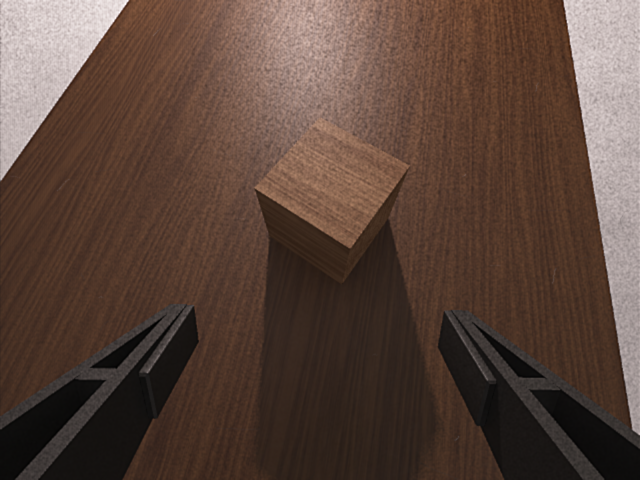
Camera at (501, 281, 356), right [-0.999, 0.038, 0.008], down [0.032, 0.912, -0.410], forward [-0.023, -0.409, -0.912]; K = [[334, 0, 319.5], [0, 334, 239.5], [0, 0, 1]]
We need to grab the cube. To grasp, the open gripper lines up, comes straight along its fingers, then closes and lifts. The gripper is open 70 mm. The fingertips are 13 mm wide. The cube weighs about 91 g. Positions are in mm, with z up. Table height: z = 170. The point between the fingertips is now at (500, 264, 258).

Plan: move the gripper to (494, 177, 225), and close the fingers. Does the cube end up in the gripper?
No.

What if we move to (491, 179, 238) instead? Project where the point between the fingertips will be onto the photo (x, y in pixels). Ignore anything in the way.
(331, 141)

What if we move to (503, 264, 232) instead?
(310, 339)

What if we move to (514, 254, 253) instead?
(272, 299)

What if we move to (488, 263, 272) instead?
(366, 311)

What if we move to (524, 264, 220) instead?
(256, 345)

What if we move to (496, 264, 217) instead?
(328, 343)
